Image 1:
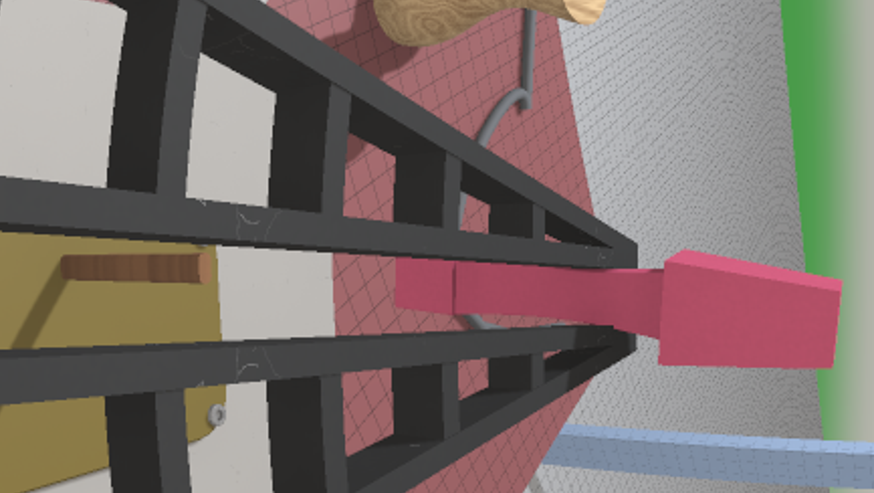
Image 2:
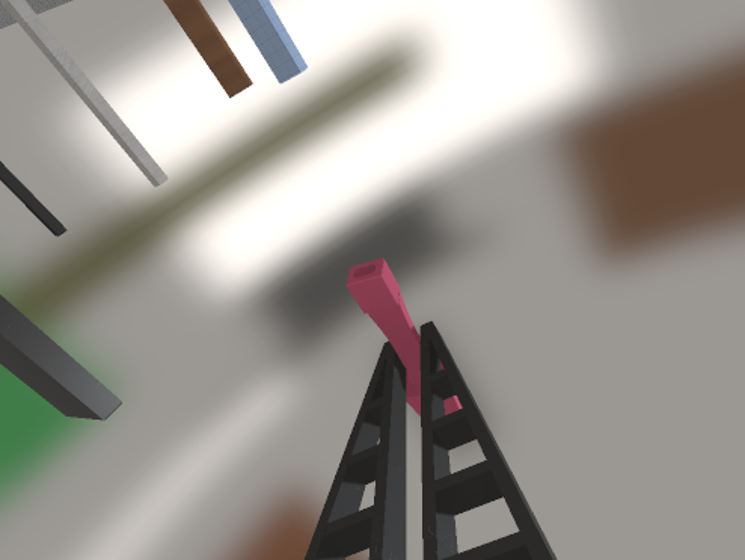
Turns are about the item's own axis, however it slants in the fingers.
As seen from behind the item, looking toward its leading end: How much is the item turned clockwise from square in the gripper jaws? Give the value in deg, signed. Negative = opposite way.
-10
